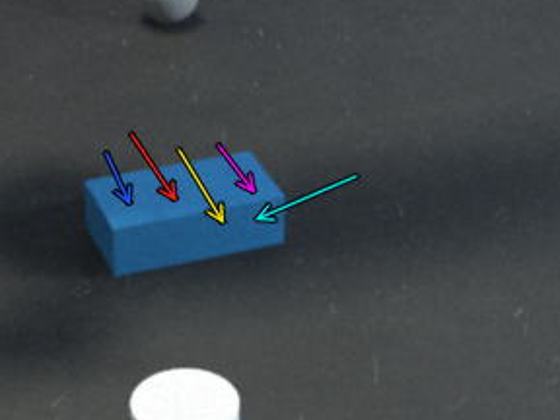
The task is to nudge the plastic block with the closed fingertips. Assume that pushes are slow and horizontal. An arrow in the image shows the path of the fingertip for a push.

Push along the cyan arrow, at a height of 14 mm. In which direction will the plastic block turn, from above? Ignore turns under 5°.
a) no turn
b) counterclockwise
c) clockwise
c
